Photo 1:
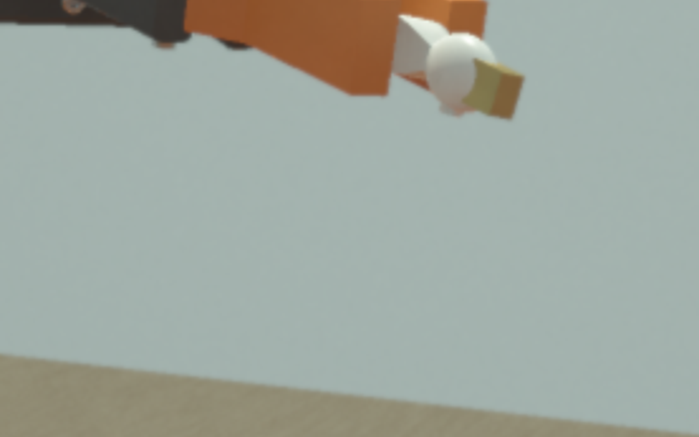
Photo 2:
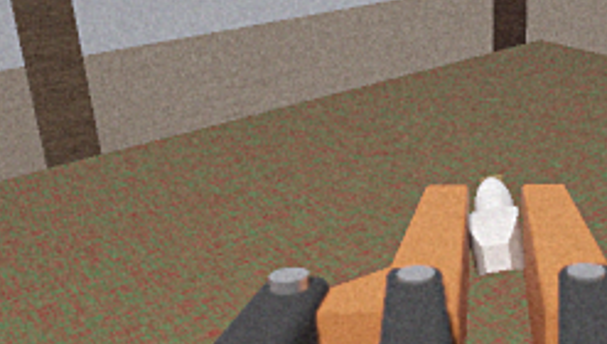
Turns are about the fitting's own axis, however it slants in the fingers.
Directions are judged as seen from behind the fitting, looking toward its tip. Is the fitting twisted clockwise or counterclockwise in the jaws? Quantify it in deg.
9° counterclockwise
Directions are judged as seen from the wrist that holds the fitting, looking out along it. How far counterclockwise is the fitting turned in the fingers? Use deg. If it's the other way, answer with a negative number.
9
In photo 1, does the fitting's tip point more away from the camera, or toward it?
Toward
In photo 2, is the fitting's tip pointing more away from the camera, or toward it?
Away
